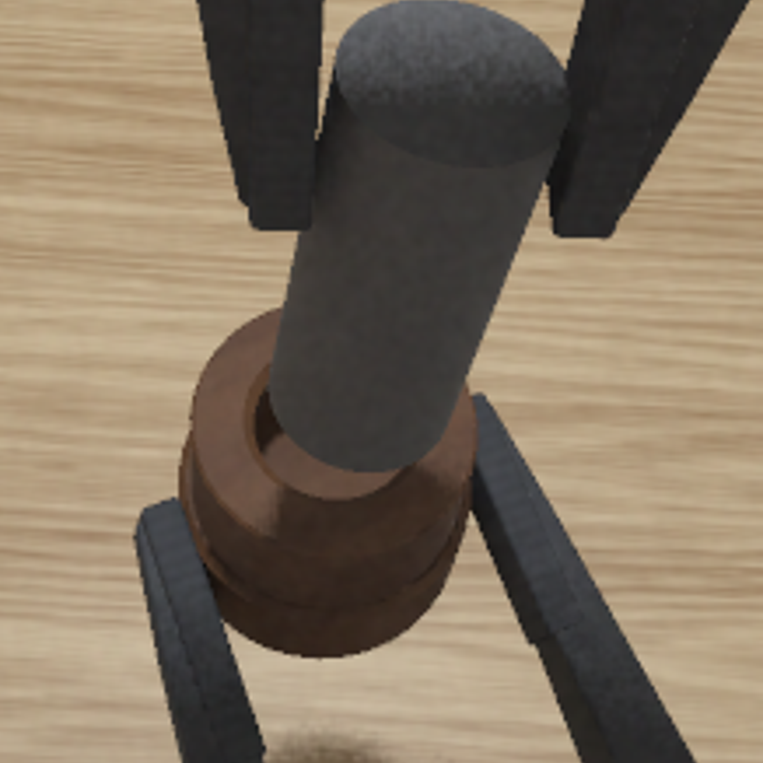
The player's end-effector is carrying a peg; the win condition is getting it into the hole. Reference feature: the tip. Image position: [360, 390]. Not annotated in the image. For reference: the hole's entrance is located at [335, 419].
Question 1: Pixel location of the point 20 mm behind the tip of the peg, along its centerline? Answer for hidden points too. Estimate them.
[399, 260]

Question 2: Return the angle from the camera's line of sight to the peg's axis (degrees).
35

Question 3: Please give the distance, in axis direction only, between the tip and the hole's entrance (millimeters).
21

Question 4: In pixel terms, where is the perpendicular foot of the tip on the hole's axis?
[350, 319]

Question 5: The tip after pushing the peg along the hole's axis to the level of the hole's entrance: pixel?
[343, 485]

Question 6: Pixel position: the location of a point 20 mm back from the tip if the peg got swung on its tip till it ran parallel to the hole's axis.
[382, 273]

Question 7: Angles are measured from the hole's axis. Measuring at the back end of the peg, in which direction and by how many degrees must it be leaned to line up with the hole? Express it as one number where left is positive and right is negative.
+4°

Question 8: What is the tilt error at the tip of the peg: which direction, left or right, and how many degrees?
Left, 4°

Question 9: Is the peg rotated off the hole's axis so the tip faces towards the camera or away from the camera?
Towards

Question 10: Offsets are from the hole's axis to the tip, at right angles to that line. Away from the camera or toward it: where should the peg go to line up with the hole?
Away from it

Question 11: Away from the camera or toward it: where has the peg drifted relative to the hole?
Toward it
